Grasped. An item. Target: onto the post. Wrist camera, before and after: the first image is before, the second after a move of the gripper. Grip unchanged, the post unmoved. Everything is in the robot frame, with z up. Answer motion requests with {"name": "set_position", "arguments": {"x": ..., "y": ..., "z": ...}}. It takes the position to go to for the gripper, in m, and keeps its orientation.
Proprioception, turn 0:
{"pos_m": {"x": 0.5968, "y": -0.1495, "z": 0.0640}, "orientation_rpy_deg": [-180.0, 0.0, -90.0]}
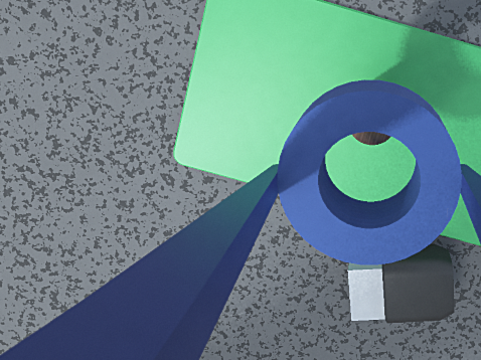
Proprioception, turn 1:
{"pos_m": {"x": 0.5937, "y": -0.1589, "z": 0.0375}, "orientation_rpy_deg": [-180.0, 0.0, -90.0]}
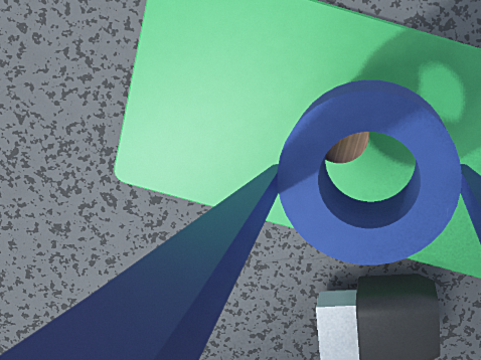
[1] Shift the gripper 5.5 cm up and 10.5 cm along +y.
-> {"name": "set_position", "arguments": {"x": 0.5937, "y": -0.0539, "z": 0.0925}}
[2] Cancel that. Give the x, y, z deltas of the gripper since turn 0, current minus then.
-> {"x": -0.0031, "y": -0.0094, "z": -0.0265}
